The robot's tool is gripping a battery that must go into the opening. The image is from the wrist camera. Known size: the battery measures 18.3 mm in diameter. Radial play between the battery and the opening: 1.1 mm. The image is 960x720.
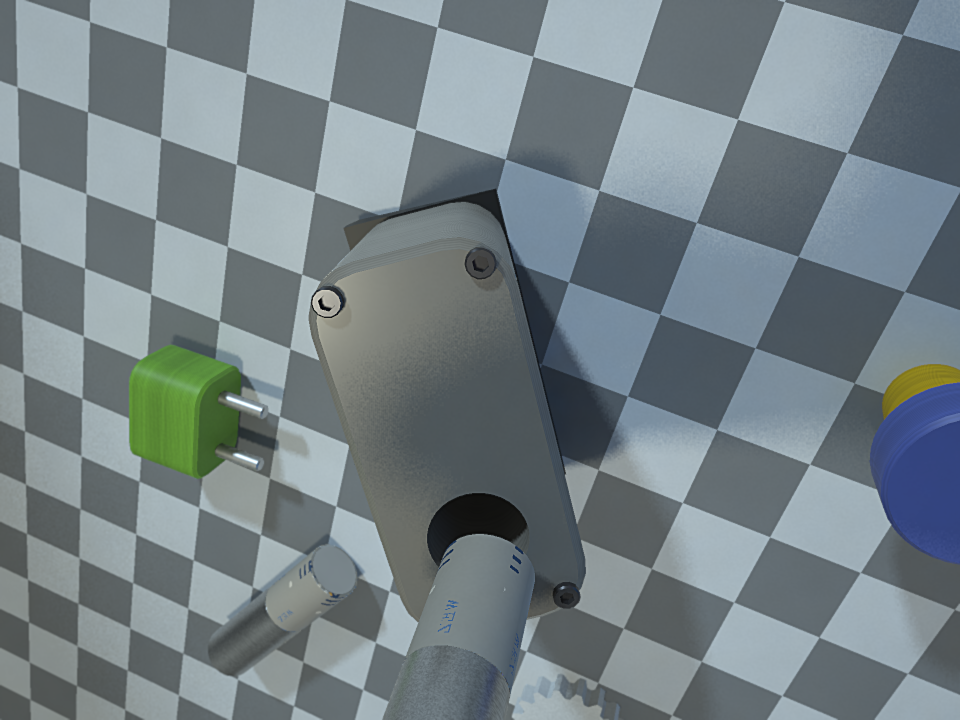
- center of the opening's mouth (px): (478, 538)
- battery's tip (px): (488, 569)
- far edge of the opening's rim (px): (479, 583)
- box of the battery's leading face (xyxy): [443, 532, 535, 604]
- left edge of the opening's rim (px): (427, 540)
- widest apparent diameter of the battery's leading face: 94 px
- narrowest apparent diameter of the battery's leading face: 68 px
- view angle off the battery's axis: 46°
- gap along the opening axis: 0.0051 m
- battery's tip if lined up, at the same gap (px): (478, 553)
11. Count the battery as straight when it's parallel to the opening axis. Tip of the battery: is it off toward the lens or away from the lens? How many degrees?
Toward the lens, 11°
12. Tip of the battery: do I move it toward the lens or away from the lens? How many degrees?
Away from the lens, 11°
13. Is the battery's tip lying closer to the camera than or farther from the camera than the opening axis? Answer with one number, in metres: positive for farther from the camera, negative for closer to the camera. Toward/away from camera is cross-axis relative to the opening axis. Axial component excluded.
0.0037
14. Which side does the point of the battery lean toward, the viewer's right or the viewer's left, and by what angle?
The viewer's right, 13°
